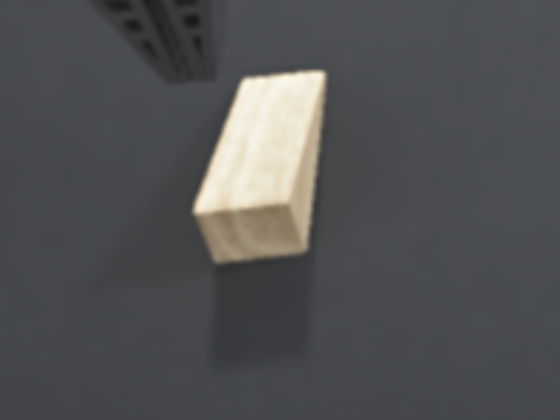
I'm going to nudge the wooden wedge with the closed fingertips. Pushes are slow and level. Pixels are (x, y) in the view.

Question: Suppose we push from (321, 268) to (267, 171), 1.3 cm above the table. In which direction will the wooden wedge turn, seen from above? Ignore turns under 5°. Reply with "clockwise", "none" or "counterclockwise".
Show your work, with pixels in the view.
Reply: In the view, it goes mostly up.
The center of mass is at (265, 169). Projected to the push's height, it's at (260, 155).
The push's line passes through the center of mass.
Pushing up, through the center of mass, slides it with almost no turn.
Answer: none
